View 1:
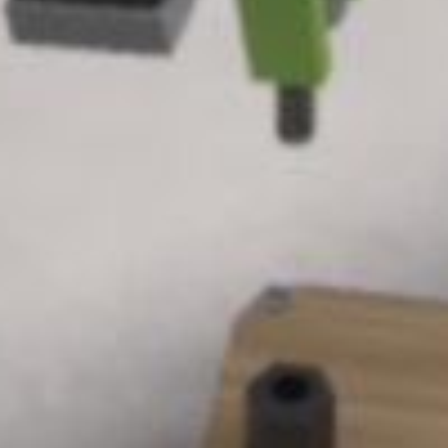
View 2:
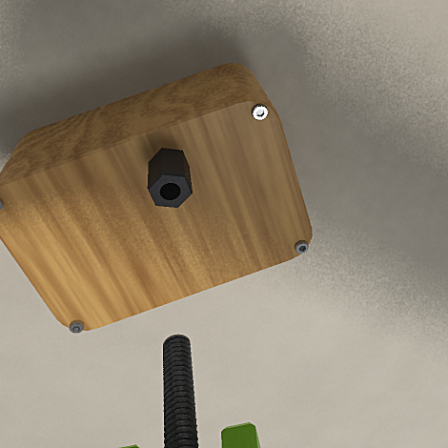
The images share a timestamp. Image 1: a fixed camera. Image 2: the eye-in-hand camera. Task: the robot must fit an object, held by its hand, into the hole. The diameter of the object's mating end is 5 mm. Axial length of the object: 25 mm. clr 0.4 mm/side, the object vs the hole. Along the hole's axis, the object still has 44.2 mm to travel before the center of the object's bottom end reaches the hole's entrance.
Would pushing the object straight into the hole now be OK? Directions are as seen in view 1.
Yes. It's lined up and straight, so slide it straight in.
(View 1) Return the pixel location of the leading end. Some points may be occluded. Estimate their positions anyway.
x=295, y=134
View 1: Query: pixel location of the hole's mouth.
x=290, y=388
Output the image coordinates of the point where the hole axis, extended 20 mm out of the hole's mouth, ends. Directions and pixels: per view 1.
x=292, y=278
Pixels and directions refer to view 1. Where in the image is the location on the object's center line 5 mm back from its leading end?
x=296, y=103
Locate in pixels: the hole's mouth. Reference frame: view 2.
x=170, y=191
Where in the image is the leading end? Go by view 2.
x=176, y=343
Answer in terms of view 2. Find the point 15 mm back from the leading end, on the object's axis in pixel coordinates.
x=181, y=442
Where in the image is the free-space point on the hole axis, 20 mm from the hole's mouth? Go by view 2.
x=172, y=244
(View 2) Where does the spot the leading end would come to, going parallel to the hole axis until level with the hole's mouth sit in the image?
x=170, y=191
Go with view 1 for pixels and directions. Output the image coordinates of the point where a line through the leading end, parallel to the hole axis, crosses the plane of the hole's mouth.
x=290, y=389
